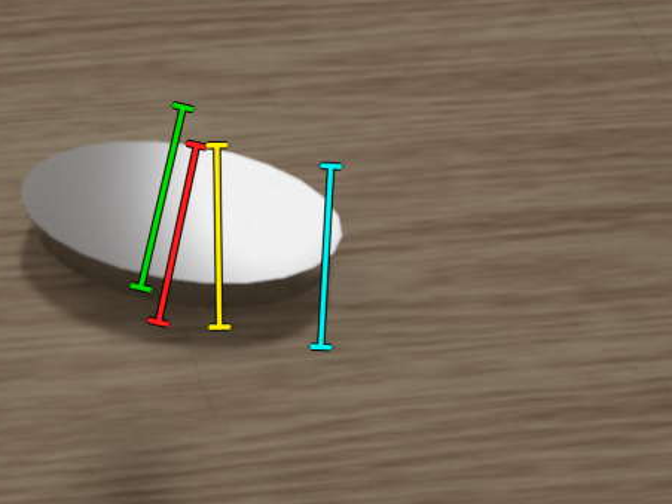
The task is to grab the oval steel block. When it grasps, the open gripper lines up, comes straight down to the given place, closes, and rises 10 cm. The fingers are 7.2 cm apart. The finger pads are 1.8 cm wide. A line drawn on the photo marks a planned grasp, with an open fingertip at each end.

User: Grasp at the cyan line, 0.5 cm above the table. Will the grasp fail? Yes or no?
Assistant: Yes
